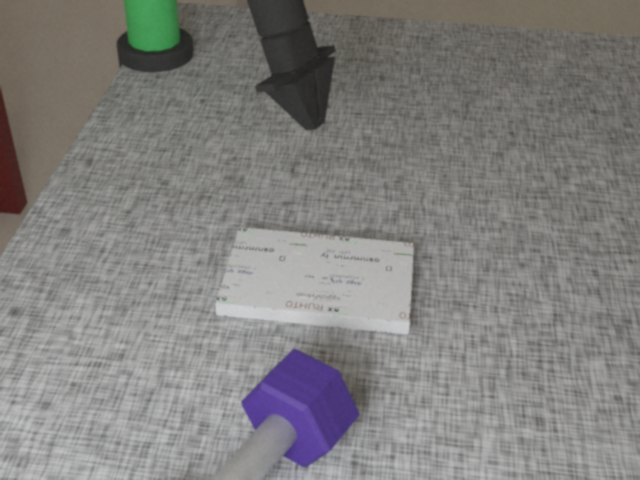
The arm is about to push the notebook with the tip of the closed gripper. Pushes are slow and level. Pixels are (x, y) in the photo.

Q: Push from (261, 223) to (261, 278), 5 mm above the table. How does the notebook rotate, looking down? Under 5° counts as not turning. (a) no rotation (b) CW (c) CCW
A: c
